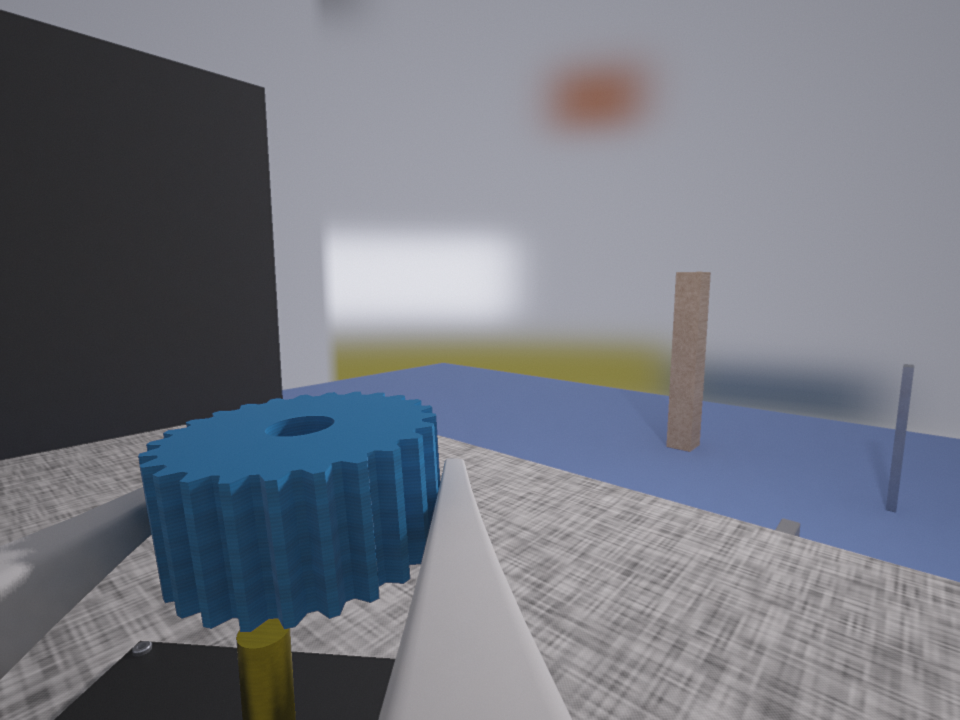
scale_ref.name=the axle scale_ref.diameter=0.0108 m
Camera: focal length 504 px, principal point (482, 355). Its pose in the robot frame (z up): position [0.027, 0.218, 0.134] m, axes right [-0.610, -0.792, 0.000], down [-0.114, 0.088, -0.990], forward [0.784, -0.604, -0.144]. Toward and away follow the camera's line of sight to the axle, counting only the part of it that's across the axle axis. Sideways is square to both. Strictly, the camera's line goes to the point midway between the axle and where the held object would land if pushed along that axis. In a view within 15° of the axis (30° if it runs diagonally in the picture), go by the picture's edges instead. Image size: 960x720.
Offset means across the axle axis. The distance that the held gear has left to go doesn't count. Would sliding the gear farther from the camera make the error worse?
No
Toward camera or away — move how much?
9.6 mm away from the camera.
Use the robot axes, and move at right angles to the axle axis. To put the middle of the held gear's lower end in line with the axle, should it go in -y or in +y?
+y
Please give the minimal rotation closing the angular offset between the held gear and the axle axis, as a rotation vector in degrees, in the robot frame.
[3, 0, 0]
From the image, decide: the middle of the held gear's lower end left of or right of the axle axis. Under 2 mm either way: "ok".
right
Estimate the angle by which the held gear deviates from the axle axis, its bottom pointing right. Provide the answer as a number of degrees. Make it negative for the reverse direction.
3
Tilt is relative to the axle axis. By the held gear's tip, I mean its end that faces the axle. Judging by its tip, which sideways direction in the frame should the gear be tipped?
Left
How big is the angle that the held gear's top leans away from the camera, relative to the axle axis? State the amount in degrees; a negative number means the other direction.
-1
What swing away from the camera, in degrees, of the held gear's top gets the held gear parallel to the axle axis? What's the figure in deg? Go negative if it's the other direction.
1
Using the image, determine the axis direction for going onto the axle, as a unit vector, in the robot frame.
[0.00, 0.00, -1.00]
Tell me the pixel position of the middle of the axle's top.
(263, 630)
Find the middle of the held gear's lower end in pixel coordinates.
(313, 538)
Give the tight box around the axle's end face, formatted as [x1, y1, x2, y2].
[236, 614, 289, 648]
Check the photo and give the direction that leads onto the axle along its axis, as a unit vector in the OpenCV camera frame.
[0.00, 0.99, 0.14]
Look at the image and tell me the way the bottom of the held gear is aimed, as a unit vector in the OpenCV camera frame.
[0.05, 0.98, 0.18]
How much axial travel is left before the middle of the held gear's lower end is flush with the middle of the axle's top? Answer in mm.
23.9 mm
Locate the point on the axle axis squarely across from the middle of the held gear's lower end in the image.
(256, 527)
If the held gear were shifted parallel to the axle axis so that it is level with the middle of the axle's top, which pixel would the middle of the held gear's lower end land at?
(318, 646)
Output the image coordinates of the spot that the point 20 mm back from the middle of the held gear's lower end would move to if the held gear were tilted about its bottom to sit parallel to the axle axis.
(308, 443)
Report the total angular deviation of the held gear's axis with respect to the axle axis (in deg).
3°
